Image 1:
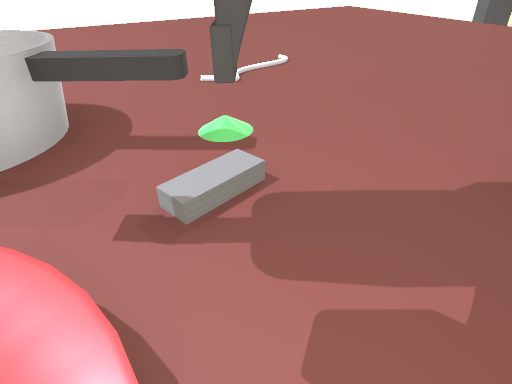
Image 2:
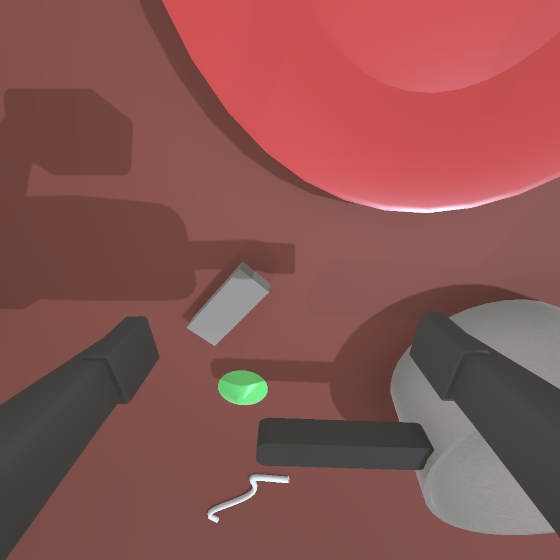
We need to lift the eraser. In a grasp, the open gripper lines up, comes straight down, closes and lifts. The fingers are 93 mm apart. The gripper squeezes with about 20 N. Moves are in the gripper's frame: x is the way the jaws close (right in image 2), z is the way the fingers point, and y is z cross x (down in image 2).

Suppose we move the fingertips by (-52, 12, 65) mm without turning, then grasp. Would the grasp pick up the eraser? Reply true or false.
true

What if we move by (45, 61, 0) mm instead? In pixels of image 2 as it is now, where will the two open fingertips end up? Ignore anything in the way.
(282, 439) and (480, 437)

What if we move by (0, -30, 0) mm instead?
(128, 259) and (437, 253)

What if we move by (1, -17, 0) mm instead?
(143, 296) and (429, 291)

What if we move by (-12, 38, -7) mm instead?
(140, 424) and (371, 422)
